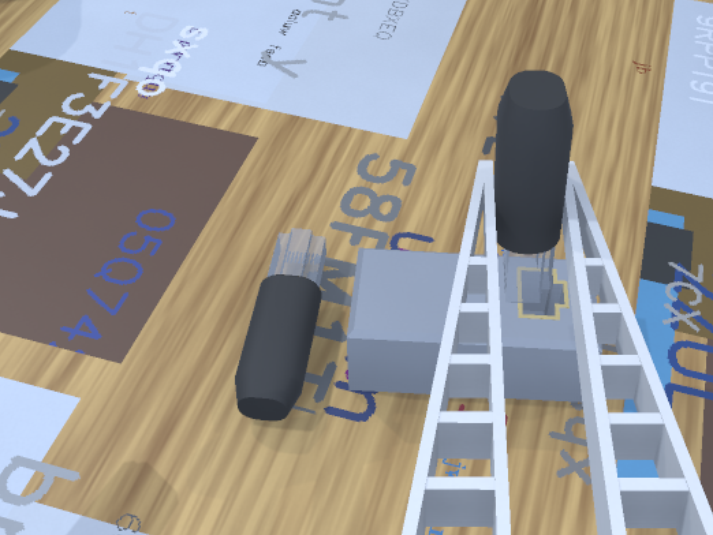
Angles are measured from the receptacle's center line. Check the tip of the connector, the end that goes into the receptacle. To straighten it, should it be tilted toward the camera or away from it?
Away from it

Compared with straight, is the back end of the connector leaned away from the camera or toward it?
Away from the camera

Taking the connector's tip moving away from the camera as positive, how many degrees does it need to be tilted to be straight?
2°

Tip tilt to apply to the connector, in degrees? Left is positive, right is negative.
+3°

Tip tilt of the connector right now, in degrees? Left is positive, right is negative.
-3°

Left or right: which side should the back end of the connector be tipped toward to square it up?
Right

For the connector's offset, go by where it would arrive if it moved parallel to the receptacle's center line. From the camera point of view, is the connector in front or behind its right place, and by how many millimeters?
In front, 14 mm

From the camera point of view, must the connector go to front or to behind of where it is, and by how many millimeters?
To behind, 14 mm

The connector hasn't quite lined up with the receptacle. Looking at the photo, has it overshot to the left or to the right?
It has overshot to the left.

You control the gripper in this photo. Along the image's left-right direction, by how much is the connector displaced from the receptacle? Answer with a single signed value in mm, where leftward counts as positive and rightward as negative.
+4 mm
